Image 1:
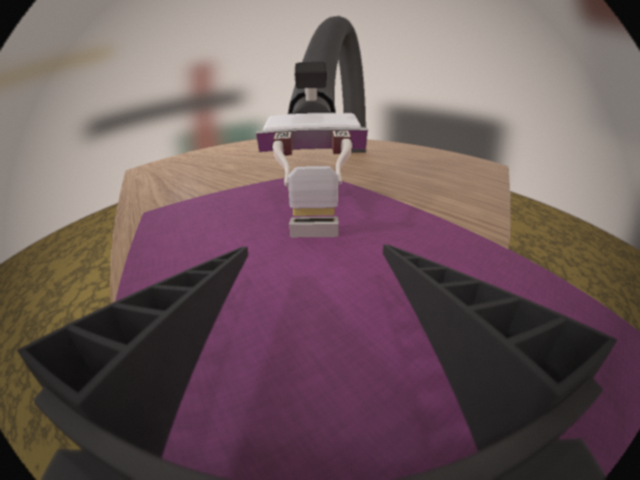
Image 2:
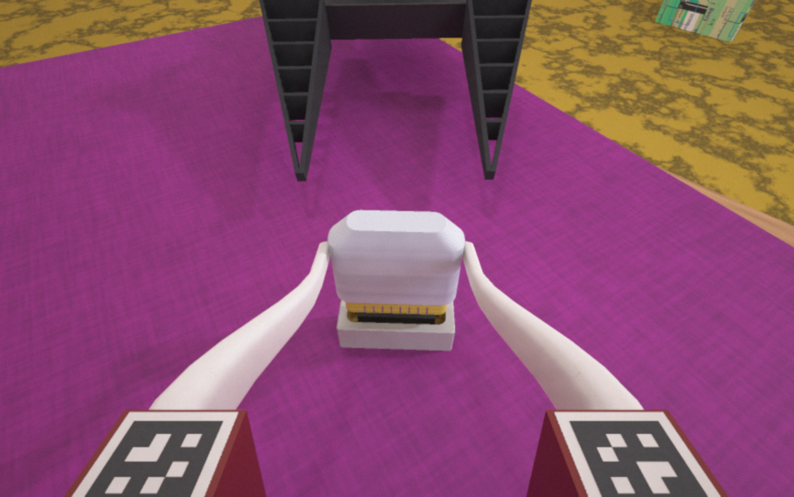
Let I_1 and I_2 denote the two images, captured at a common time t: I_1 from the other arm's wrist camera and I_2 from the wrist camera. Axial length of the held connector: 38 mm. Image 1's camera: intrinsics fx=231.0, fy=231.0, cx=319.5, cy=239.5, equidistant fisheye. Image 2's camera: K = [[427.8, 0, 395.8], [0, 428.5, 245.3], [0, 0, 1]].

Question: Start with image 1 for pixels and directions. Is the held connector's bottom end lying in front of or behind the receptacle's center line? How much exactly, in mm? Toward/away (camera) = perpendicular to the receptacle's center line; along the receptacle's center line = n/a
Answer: 0.0 mm

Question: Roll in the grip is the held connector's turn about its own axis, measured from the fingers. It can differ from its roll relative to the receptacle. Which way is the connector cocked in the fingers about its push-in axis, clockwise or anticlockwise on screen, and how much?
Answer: clockwise, 2°

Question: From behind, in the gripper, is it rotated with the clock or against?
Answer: with

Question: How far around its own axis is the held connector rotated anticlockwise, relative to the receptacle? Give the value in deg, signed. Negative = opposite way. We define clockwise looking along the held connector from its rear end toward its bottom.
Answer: 0
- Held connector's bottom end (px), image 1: [314, 213]
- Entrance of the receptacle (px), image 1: [314, 220]
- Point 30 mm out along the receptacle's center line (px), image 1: [313, 184]
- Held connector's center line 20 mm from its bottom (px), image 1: [313, 190]
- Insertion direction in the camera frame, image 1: [0.02, 0.87, 0.48]
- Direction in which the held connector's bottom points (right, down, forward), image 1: [0.02, 0.87, 0.48]
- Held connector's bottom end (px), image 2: [396, 303]
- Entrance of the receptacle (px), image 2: [396, 313]
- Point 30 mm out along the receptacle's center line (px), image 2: [396, 254]
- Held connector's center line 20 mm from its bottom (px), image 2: [396, 264]
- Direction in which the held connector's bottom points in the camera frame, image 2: [0.00, 0.68, 0.73]
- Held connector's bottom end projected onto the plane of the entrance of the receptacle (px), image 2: [396, 313]
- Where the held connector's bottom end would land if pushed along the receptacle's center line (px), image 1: [314, 220]

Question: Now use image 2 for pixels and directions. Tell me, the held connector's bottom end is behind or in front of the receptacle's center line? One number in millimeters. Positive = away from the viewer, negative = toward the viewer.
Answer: 0.0
